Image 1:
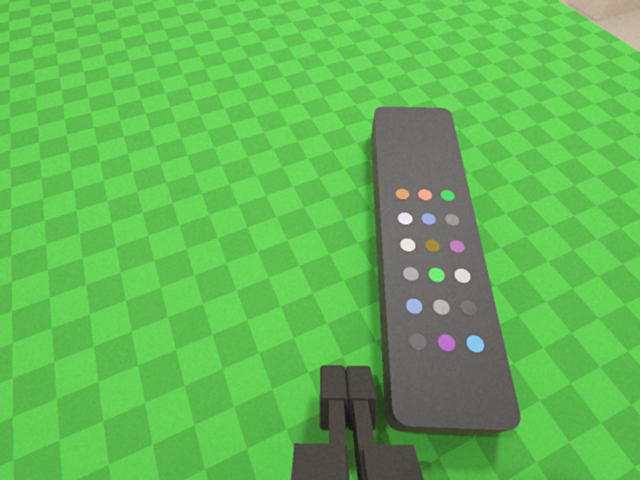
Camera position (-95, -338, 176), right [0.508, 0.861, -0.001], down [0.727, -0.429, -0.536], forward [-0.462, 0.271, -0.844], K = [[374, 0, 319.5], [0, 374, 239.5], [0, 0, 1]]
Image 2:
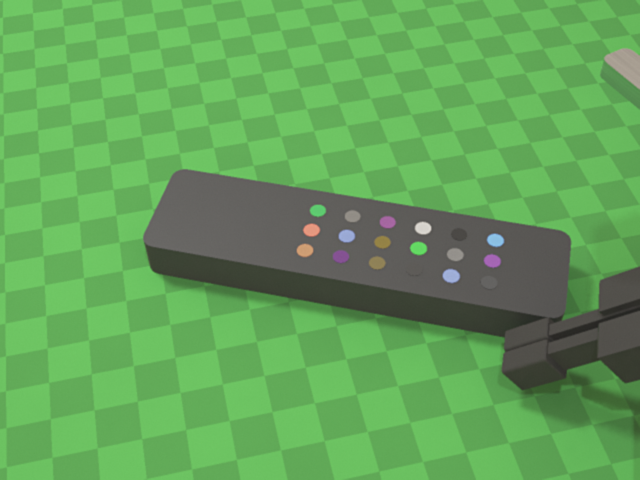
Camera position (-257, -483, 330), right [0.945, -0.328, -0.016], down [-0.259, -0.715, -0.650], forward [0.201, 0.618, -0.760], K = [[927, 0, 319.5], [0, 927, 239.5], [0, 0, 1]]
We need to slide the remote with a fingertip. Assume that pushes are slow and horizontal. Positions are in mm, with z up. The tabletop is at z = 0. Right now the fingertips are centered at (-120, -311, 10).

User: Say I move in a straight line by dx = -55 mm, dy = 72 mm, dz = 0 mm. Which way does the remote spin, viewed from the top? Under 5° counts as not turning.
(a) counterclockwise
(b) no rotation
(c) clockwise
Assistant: b
